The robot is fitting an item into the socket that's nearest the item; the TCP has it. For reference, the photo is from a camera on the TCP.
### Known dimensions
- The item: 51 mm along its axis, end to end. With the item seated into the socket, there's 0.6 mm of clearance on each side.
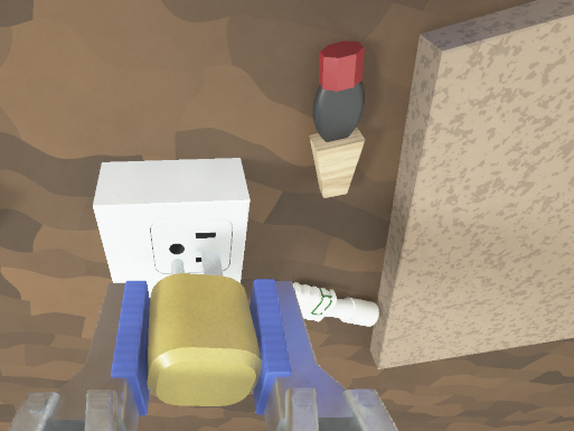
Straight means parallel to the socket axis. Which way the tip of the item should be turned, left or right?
It should be turned to the right.
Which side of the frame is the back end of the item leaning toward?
Right
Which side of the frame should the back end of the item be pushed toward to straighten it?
Left
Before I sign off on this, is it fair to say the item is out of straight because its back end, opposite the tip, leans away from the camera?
No
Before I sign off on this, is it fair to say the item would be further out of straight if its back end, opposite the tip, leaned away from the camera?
No
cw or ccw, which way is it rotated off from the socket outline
cw
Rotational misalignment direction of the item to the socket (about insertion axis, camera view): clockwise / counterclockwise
clockwise
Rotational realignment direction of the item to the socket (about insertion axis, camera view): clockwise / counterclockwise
counterclockwise
